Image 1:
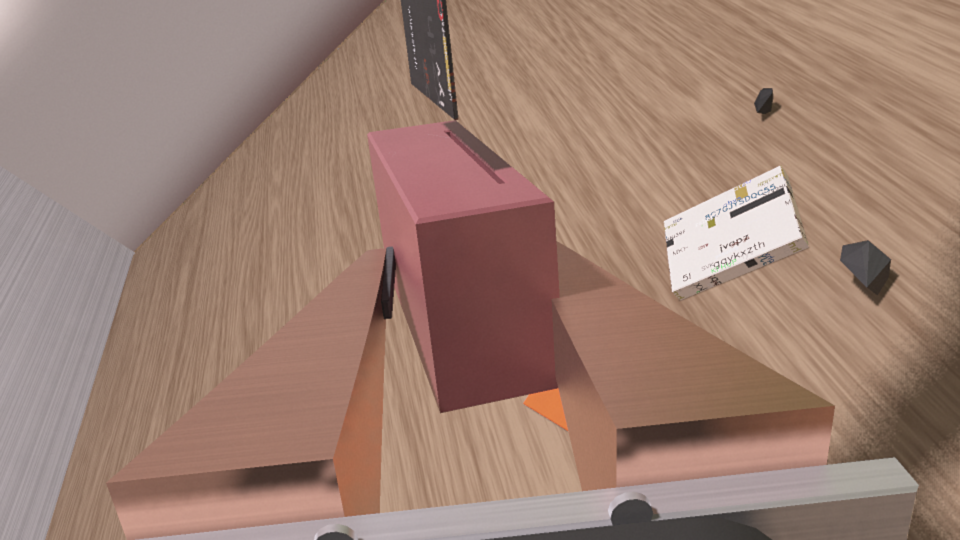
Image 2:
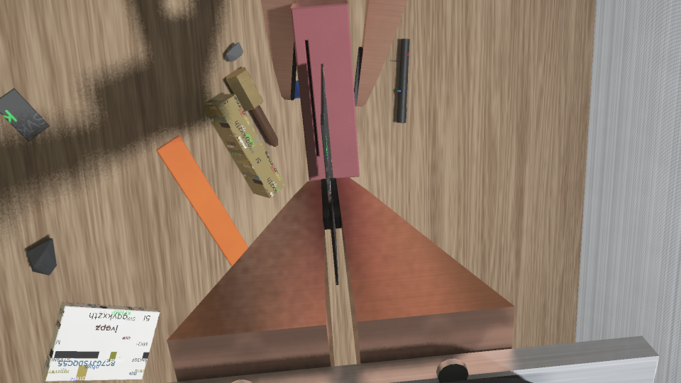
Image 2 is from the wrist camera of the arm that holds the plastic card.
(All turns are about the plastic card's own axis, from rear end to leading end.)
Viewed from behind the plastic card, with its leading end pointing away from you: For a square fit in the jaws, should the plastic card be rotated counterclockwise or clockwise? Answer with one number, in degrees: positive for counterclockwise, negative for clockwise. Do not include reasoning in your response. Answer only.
0
